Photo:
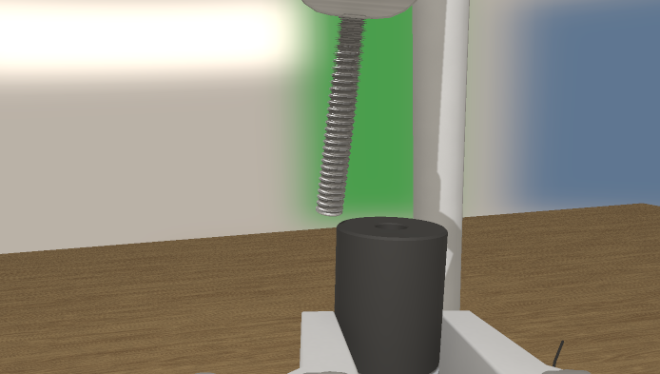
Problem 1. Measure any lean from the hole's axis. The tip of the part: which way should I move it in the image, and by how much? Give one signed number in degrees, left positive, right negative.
-6°
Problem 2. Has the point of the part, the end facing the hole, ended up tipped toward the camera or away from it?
Away from it
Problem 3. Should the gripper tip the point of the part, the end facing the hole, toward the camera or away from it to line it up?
Toward the camera
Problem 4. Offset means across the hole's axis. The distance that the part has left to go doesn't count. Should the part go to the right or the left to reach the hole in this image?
The right
